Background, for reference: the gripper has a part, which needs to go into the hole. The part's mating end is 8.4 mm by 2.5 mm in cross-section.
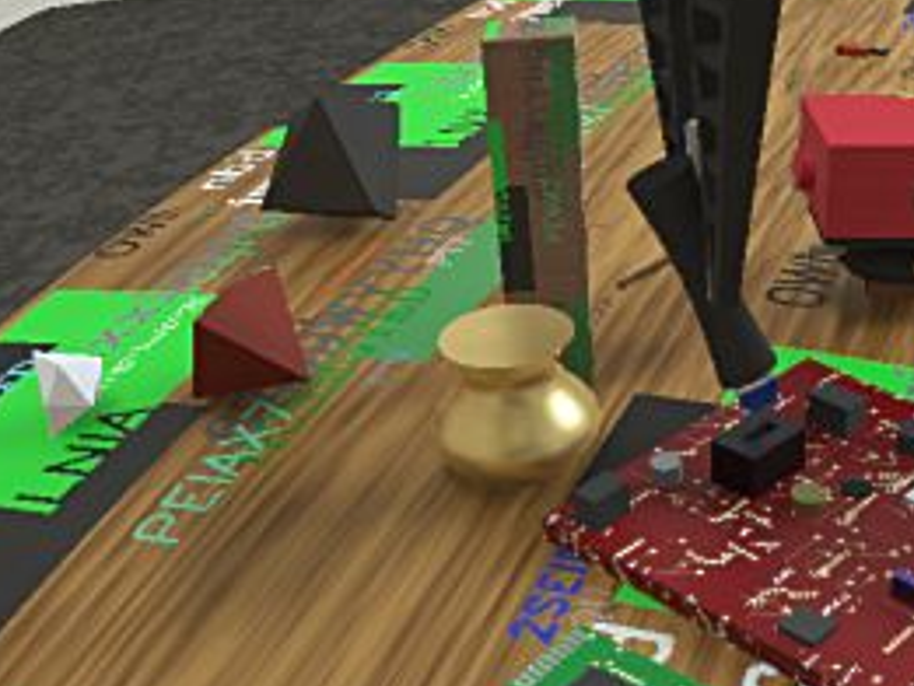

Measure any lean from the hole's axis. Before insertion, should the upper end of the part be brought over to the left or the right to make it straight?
right

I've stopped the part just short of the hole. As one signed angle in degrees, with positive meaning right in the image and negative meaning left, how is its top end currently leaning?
-19°

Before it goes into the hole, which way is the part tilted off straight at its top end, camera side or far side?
Camera side

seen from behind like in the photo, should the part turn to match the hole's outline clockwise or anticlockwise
anticlockwise
